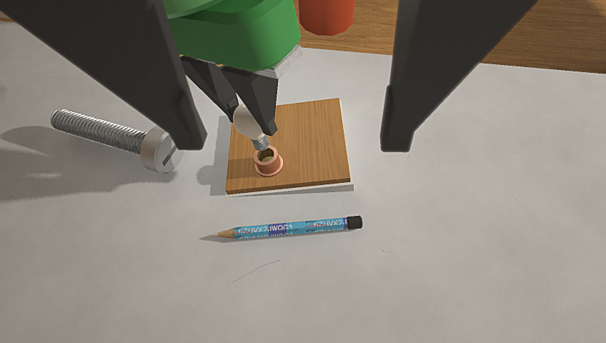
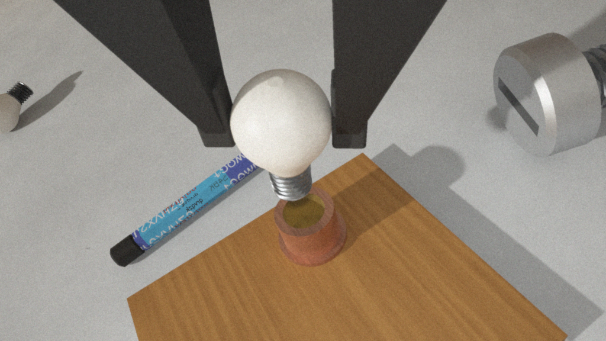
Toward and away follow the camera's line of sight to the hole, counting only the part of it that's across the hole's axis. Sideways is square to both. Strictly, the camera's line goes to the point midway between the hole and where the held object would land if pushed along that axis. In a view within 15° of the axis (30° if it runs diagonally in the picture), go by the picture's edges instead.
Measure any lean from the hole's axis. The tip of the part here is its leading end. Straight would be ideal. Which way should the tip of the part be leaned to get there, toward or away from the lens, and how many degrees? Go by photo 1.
Away from the lens, 9°
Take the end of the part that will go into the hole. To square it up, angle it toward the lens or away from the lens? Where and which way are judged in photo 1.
Away from the lens
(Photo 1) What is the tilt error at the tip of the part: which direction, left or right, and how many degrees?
Right, 2°
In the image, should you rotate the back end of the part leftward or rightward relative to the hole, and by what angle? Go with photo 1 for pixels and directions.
Rightward, 2°
